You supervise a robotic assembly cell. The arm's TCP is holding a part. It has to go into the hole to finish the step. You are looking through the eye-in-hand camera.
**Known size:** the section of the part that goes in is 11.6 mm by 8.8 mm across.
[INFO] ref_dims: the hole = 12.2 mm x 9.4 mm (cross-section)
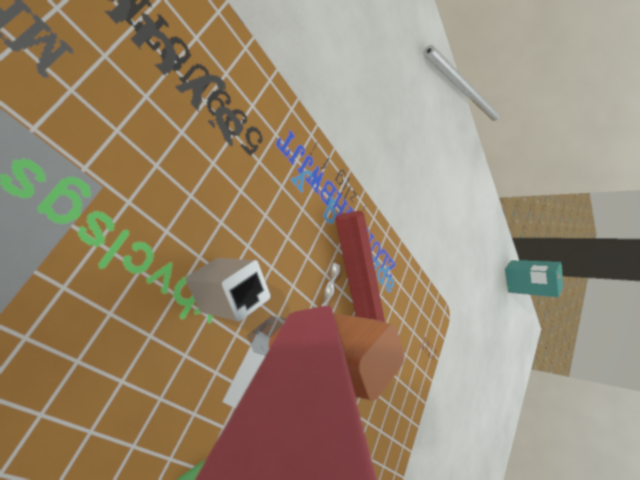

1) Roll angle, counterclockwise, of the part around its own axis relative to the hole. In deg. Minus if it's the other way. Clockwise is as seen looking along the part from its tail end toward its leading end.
+1
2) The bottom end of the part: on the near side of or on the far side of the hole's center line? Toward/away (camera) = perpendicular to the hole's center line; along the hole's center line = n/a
far side
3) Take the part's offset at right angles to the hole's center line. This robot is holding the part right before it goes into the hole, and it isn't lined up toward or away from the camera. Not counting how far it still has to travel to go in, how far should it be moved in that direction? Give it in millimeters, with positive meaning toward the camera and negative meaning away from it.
+4.8 mm
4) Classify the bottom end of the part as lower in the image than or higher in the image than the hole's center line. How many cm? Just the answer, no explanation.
1.29 cm lower
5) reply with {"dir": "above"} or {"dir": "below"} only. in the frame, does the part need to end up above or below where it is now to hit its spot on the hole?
{"dir": "above"}
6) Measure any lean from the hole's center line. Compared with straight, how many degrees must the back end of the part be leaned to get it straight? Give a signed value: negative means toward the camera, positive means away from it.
+2°
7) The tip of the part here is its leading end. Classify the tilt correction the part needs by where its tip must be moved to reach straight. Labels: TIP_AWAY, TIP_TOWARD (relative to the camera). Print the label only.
TIP_TOWARD
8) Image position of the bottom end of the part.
[262, 333]
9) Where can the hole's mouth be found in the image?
[247, 290]
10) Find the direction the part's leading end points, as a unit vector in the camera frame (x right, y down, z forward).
[-0.72, 0.01, 0.69]
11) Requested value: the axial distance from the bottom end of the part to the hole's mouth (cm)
0.68
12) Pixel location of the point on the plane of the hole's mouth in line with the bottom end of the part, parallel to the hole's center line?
[249, 330]
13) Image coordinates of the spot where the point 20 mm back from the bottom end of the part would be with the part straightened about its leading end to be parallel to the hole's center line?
[306, 344]
